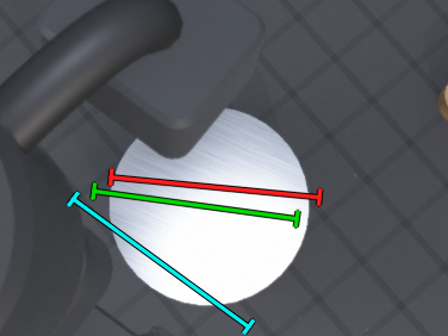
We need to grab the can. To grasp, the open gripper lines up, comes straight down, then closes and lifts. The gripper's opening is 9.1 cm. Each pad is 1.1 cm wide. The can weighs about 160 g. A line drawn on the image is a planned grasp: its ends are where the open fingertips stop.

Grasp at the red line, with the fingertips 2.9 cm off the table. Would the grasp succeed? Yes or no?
Yes
